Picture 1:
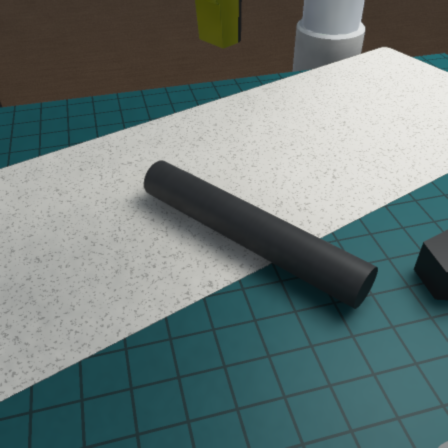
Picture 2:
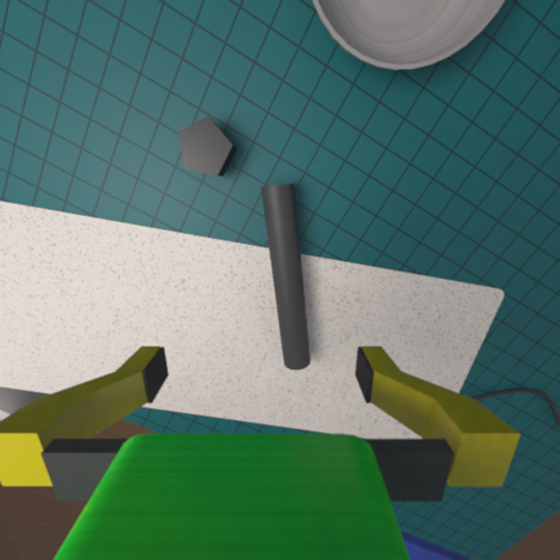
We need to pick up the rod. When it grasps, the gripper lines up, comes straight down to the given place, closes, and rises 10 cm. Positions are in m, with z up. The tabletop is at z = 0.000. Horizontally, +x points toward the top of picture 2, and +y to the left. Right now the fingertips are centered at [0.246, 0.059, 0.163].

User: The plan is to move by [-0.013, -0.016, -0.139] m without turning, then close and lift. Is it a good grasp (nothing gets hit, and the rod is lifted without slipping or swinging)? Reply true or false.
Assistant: false

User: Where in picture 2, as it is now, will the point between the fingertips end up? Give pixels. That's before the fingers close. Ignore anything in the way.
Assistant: [287, 288]

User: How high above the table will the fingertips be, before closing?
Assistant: 0.024 m

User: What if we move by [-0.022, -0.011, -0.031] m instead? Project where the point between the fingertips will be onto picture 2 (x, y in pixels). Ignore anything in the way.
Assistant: [282, 360]

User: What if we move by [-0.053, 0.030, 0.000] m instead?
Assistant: [210, 441]
